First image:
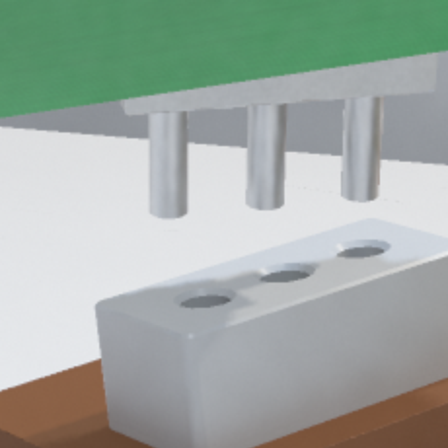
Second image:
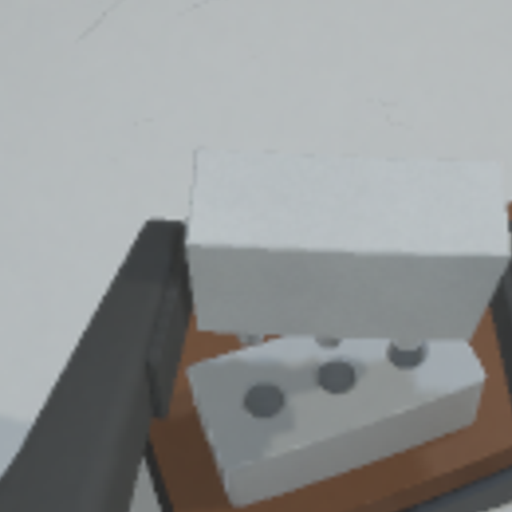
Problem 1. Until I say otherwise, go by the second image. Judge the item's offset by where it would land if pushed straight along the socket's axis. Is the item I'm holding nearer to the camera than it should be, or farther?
It's farther than it should be.
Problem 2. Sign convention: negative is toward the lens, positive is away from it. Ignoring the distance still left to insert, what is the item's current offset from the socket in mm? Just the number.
2.3
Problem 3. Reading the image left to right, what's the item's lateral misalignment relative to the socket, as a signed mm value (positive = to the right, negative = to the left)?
-1.0 mm
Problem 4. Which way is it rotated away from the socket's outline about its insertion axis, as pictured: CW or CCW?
CW
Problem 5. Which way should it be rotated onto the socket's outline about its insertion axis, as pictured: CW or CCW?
CCW
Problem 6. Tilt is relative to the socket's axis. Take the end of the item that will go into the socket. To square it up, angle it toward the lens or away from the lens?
Toward the lens
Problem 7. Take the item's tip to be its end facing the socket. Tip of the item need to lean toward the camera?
Yes
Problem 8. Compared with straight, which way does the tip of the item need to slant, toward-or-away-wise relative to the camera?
Toward the camera
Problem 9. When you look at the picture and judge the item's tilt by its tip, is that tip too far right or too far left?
The tip is too far left.
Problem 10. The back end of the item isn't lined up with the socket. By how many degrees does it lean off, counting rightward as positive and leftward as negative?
+4°
